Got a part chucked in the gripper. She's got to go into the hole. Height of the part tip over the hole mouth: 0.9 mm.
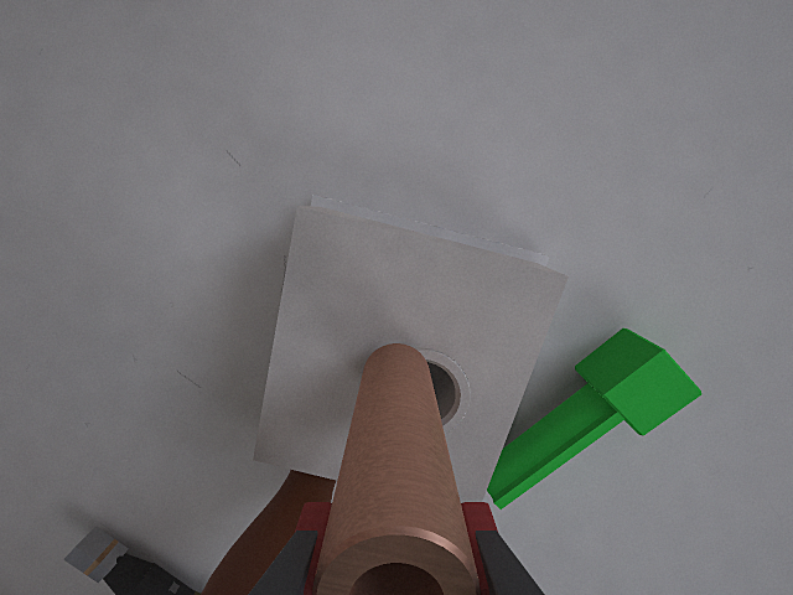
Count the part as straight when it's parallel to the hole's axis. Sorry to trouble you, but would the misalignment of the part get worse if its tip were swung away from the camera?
Yes

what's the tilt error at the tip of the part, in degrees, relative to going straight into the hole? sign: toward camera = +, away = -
-3°

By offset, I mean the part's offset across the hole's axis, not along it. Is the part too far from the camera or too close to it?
Too close to the camera, by 8.8 mm.

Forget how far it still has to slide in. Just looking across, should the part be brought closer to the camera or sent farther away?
farther away

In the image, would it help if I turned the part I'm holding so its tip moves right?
Yes

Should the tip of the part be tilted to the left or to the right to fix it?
The tip should be tilted to the right.
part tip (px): (396, 375)
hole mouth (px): (419, 396)
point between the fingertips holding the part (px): (396, 518)
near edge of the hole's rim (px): (420, 363)
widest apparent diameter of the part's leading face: 66 px
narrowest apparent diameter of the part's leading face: 62 px
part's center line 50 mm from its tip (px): (396, 468)
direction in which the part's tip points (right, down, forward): [0.00, -0.19, 0.98]
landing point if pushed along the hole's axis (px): (396, 374)
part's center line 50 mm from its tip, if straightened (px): (387, 480)
